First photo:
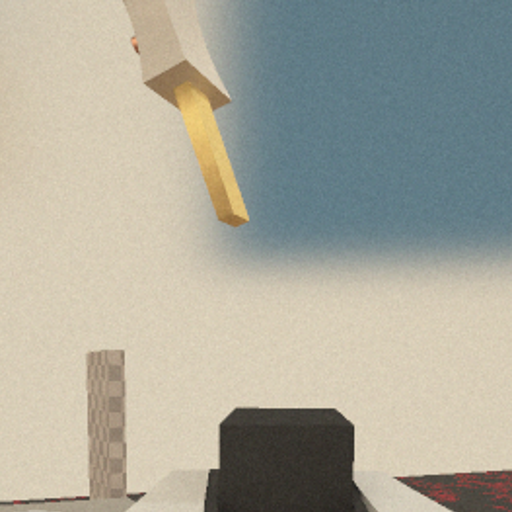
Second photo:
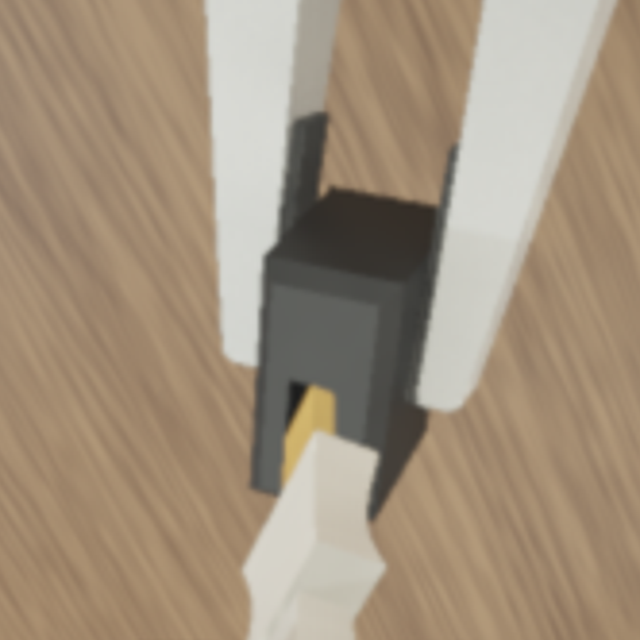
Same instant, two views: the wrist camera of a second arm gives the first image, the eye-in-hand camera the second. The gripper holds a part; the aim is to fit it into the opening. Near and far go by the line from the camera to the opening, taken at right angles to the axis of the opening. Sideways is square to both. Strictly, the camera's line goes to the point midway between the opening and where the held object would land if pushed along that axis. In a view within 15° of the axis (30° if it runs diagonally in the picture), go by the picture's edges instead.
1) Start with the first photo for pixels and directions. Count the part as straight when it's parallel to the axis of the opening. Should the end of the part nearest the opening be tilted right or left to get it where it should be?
left

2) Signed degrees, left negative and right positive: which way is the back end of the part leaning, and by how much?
-20°

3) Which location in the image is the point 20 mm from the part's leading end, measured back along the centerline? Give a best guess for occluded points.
(186, 81)

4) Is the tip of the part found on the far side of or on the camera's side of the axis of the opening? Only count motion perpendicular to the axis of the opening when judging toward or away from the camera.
camera's side

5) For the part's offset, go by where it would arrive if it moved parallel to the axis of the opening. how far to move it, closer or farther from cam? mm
farther, 15.7 mm

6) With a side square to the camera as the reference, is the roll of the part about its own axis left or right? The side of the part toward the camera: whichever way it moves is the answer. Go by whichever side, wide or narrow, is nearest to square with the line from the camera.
left

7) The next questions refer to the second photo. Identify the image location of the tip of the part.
(308, 415)

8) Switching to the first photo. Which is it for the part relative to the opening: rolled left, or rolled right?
left

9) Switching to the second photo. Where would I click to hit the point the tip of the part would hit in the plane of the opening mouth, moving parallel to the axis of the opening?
(379, 318)

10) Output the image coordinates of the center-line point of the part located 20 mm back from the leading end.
(307, 523)

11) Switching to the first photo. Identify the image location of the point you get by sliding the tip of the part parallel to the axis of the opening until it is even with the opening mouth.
(233, 407)

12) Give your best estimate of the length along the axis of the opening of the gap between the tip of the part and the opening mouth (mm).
26.0 mm

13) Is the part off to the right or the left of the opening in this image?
The left

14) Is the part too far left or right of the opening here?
left

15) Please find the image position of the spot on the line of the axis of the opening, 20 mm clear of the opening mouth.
(293, 284)

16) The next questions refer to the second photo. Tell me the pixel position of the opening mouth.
(298, 409)

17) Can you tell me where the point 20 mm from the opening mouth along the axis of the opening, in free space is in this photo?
(241, 484)

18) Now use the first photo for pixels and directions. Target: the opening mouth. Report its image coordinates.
(292, 409)

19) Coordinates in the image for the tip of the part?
(234, 220)
